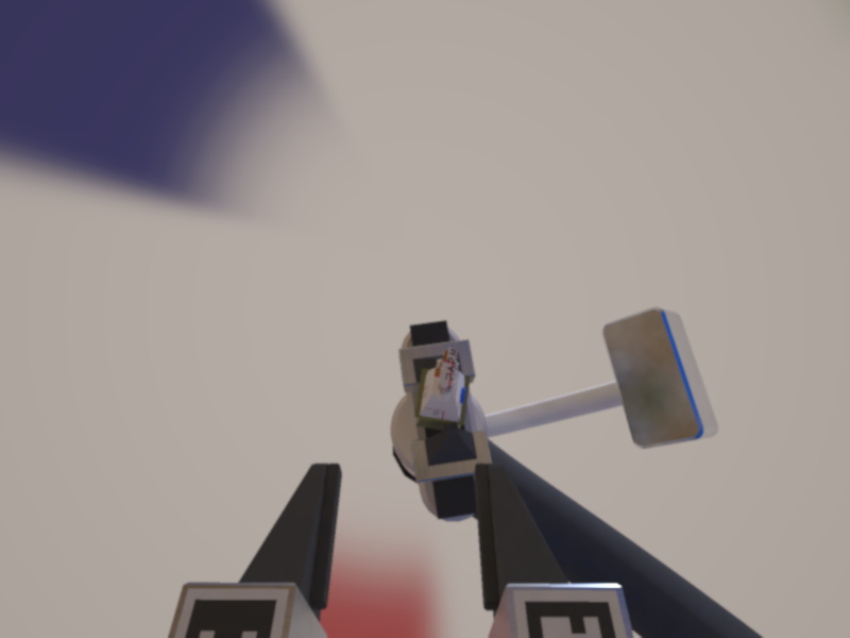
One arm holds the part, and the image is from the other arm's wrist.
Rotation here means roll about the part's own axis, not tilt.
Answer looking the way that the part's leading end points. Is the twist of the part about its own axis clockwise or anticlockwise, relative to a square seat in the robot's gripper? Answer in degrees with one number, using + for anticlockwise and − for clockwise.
17
